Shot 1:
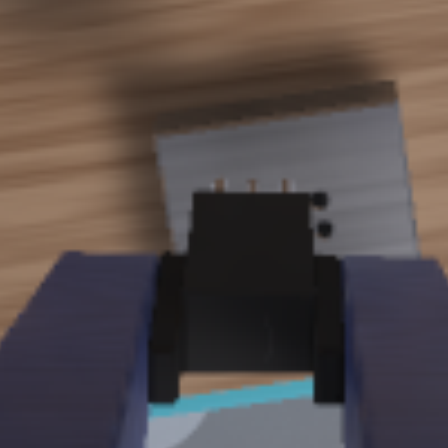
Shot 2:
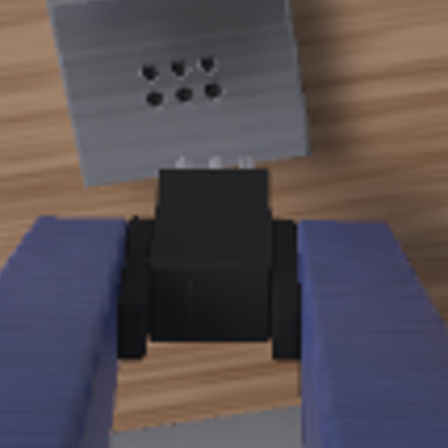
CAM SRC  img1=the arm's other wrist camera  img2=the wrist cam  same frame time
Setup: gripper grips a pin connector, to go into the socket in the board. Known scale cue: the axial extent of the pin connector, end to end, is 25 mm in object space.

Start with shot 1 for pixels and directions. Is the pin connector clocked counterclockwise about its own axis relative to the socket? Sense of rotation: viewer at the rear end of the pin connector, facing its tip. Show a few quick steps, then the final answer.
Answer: Across its tip, its midline runs from (215, 199) to (290, 200)
Matched to the socket, that would run from (216, 205) to (290, 194)
So it's rolled about 10° clockwise
Answer: No

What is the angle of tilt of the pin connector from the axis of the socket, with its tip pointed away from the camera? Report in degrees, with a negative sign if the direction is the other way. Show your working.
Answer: If it were straight, the pin connector would be seen about 17° from end-on
It's seen about 21° from end-on
Its rear end leans 21 - 17 = 4° farther from the camera, so its tip points closer to the camera
Answer: -4

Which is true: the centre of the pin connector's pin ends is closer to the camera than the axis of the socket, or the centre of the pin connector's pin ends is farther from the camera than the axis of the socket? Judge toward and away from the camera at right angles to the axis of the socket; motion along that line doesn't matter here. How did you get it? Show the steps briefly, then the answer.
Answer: Shot 1: tip at (253, 200), socket at (291, 219)
Shot 2: tip at (215, 176), socket at (181, 82)
Let g be the gap along the axis, d the offset away from shot 1's camera, and s the offset to the right in shot 1
s ≈ -3.1 mm
In shot 1 it looks -1.4 mm out along the axis: 0.29 g + 0.96 d + 0.03 s = -1.4
In shot 2 it looks 7.6 mm out along the axis: 0.38 g - 0.92 d - 0.01 s = 7.6
Solving: g = 9.6 mm, d = -4.3 mm
Answer: Closer

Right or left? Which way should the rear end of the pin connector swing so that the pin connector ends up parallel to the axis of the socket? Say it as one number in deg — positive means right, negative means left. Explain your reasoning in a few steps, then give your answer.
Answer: Tip at (253, 200)
20 mm back along its center line: (249, 305)
If it were straight, that would be at (244, 284)
The difference has a component of 5.4 px right
At about 14.83 px/mm, that's 5.4 / 14.83 = 0.4 mm
Its rear end leans asin(0.4 / 20) = 1° that way, so its tip points left
Answer: -1
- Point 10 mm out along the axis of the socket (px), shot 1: (290, 257)
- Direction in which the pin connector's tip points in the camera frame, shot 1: [-0.06, -0.35, 0.94]
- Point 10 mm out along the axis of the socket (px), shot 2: (179, 130)
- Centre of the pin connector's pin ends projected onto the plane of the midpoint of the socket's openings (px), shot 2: (215, 129)
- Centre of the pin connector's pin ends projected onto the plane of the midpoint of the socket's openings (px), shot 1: (256, 167)
